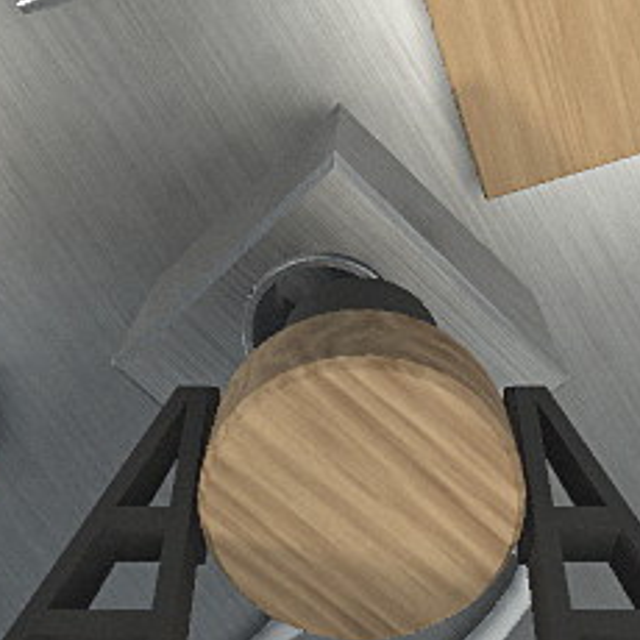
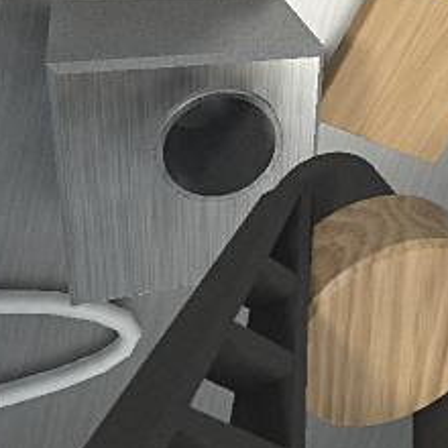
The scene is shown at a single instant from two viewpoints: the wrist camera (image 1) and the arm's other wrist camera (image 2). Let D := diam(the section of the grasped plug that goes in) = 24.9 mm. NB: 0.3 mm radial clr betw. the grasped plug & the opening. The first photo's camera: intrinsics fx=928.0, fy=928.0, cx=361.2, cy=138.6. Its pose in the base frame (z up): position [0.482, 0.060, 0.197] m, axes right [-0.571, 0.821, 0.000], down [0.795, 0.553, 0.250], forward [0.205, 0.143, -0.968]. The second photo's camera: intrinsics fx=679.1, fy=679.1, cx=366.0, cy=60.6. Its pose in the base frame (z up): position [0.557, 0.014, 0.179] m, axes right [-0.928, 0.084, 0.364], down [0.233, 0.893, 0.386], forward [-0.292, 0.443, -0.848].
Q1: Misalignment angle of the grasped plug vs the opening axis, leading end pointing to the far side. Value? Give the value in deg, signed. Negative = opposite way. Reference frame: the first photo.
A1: 0
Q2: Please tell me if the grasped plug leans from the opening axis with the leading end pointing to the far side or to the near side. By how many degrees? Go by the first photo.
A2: 0°
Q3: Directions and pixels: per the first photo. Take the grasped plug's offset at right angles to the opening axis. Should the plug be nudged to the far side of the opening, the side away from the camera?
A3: Yes
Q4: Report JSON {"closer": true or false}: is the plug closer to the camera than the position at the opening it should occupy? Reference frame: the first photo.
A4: {"closer": true}
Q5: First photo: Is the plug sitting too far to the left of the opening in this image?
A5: No
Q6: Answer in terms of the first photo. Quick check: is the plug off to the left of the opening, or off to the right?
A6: It's off to the right.
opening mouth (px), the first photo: [322, 332]
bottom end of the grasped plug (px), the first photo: [360, 352]
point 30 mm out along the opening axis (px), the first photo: [313, 423]
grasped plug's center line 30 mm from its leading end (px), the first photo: [361, 480]
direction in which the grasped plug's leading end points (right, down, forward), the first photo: [-0.01, -0.25, 0.97]
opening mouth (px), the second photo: [221, 148]
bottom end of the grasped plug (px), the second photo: [326, 205]
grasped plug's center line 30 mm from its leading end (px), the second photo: [388, 316]
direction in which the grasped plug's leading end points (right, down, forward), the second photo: [-0.37, -0.39, 0.84]
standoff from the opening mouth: 32.4 mm
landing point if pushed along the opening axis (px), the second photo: [282, 125]
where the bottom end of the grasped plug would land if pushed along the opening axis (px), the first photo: [360, 265]
